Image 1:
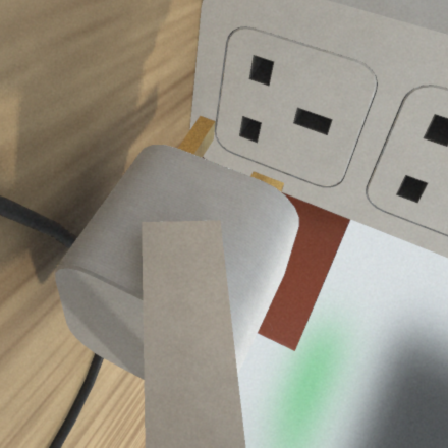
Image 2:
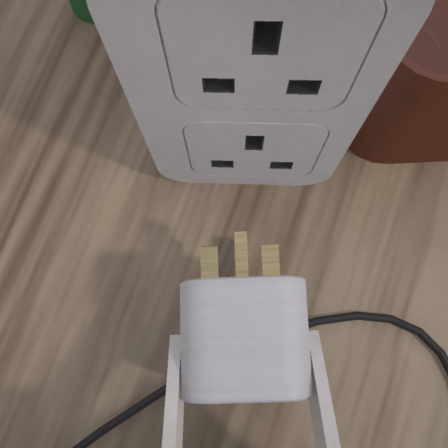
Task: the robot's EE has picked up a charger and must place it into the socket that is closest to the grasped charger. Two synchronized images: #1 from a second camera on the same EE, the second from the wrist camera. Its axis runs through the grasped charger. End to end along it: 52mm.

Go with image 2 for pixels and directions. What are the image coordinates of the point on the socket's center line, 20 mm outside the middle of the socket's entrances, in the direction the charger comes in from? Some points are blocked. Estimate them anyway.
(251,208)
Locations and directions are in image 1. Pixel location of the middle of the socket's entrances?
(286,112)
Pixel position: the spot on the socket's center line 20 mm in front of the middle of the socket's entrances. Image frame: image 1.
(260,156)
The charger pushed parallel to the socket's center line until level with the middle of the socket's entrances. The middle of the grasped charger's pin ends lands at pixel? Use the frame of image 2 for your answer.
(242,155)
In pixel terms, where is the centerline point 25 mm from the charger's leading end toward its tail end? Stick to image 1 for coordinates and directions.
(196,245)
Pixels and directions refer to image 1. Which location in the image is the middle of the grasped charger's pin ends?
(239,170)
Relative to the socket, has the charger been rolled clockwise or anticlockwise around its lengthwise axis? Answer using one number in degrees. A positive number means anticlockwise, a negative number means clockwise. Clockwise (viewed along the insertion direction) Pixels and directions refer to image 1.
0.0
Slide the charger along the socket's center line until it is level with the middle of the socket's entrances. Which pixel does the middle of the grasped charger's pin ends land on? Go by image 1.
(283,100)
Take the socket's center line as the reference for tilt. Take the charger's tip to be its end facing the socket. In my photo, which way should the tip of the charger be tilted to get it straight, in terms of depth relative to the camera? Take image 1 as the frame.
Away from the camera
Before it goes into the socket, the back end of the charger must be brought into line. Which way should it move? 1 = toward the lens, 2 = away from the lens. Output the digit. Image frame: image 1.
1
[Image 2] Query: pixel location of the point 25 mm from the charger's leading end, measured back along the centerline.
(242,312)
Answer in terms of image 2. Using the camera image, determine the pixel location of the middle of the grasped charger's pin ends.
(239,239)
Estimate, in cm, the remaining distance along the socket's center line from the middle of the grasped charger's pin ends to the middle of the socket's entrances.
3.07 cm
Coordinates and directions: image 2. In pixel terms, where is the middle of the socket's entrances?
(253,153)
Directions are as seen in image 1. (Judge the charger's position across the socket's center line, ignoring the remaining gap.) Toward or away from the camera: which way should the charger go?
Away from the camera
